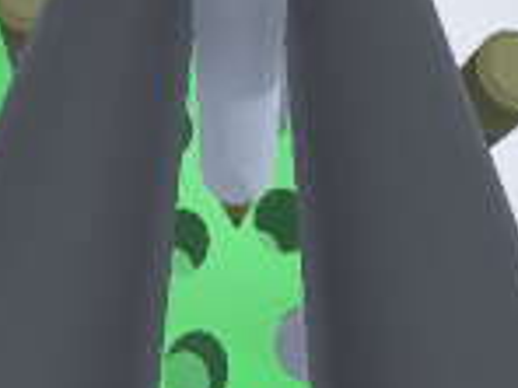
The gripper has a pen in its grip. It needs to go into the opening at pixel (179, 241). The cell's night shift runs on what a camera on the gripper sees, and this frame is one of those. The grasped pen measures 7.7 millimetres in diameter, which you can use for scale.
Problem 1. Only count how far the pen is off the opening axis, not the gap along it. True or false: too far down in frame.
True
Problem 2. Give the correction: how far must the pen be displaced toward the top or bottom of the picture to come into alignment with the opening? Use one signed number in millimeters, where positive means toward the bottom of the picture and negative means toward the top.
-2.6 mm
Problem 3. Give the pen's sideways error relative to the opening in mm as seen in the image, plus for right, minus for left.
+5.2 mm
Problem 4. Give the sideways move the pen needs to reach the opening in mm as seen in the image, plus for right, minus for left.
-5.2 mm
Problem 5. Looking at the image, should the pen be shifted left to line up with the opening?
Yes
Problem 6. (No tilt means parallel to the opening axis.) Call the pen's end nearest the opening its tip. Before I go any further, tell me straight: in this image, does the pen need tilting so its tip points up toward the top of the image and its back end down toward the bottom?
Yes
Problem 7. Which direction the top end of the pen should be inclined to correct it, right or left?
It should be inclined to the right.
